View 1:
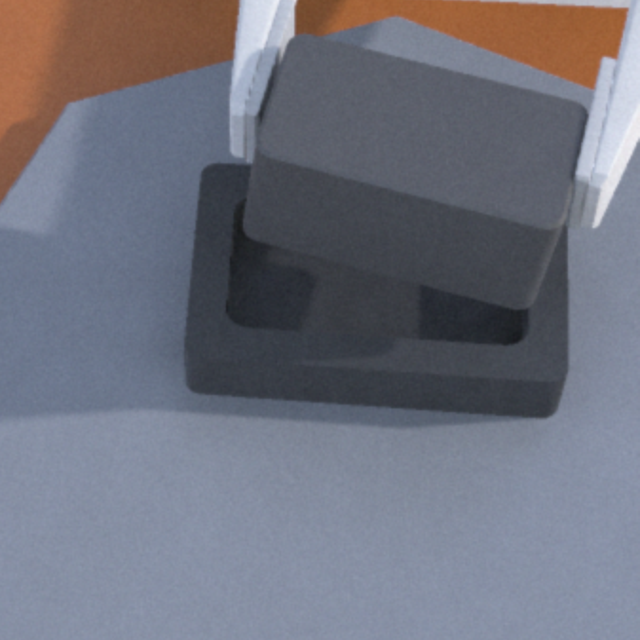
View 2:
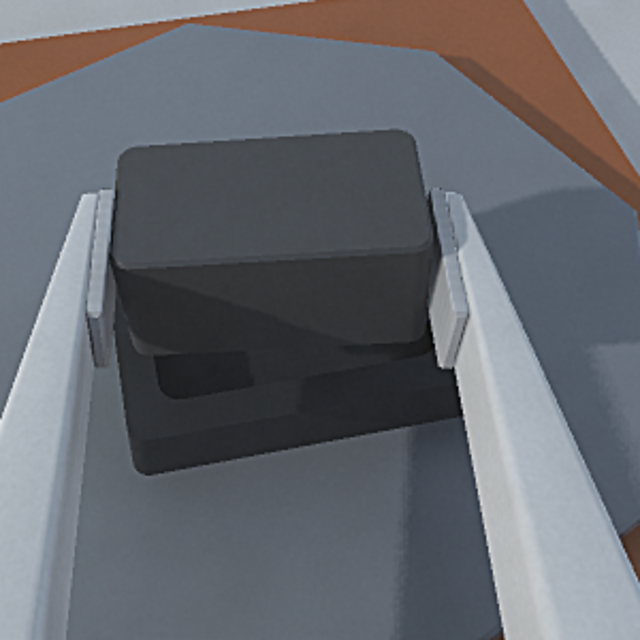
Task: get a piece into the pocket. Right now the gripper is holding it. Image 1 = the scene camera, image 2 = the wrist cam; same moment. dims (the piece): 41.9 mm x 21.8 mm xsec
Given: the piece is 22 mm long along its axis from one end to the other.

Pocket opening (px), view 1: x=378, y=268
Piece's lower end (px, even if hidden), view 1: x=400, y=214
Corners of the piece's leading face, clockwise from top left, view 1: x=279, y=122, x=555, y=193, x=527, y=311, x=242, y=236
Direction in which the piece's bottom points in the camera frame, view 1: [-0.01, 0.52, 0.85]
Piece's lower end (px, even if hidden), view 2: x=275, y=287
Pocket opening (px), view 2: x=285, y=314
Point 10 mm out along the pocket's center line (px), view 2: x=287, y=276
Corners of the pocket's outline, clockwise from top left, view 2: x=140, y=279, x=394, y=237, x=440, y=352, x=161, y=403
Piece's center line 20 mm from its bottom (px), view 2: x=267, y=200
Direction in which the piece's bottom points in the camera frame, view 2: [0.09, 0.70, 0.71]
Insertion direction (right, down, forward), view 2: [0.02, 0.71, 0.70]
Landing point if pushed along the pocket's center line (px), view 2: x=274, y=329
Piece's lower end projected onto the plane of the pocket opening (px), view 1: x=394, y=256
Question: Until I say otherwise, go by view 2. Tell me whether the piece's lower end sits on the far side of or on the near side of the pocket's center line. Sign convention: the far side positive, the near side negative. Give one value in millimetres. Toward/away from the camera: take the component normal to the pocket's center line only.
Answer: -3
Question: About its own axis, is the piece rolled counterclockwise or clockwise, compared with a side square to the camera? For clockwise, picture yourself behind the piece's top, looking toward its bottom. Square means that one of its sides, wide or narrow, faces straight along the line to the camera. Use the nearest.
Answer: Clockwise
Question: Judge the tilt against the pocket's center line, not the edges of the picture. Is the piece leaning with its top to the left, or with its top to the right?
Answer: Top to the left
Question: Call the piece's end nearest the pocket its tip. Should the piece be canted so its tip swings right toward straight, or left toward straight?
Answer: Left
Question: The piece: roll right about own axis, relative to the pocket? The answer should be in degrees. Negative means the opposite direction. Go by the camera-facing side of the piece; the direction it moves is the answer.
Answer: -11
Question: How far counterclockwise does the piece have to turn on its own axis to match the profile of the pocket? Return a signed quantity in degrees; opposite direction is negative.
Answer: 11
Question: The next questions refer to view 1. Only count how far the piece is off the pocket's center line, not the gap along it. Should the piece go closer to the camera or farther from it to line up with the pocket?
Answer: Closer
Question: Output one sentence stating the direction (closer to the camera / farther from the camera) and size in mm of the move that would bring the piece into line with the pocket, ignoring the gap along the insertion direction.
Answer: Move it 2 mm closer to the camera.
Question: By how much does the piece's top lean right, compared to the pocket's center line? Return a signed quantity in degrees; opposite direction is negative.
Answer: 4
